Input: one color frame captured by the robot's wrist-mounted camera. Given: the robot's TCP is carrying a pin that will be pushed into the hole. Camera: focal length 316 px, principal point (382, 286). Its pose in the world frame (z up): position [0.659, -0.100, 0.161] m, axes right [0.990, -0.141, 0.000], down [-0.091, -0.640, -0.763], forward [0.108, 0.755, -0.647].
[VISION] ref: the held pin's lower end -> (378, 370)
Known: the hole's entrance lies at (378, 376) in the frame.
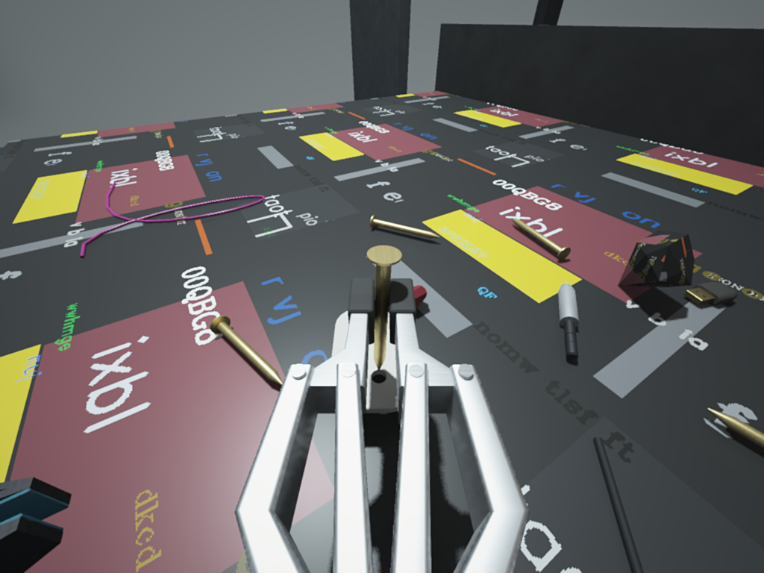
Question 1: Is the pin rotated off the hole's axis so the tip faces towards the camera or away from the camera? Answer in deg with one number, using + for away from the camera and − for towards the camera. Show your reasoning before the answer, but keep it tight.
If it were straight, the pin would be seen about 35° from end-on
It's seen about 38° from end-on
Its top leans 38 - 35 = 3° away from the camera, so its tip points towards the camera
Answer: -3

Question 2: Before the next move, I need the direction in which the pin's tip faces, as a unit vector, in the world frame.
[-0.04, -0.05, -1.00]

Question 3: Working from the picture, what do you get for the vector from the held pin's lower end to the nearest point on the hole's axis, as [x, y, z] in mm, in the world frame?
[-0.5, -3.6, 0.0]

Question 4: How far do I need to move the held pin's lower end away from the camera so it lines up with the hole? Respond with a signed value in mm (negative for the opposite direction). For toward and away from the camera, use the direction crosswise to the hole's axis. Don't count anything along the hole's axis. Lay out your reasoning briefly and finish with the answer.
Tip at (378, 370), hole at (378, 376)
Gap along the axis ≈ 0.2 mm
Pushed straight in, it lands at (378, 370)
Its miss has a component of 6.1 px away from the camera
Scale that way ≈ 1.69 px/mm
Offset = 6.1 / 1.69 = 3.6 mm
Answer: -3.6

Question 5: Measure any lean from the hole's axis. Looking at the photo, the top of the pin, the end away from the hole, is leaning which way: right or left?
right

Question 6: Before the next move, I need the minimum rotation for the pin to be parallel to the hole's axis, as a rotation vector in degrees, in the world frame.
[3, -3, 0]

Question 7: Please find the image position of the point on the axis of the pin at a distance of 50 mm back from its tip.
(382, 293)

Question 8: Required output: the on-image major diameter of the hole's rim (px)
16 px

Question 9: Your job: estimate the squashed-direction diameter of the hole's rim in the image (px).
14 px

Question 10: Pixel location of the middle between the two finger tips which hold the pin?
(382, 295)

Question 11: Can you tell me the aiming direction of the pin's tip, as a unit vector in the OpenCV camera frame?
[-0.04, 0.79, 0.61]
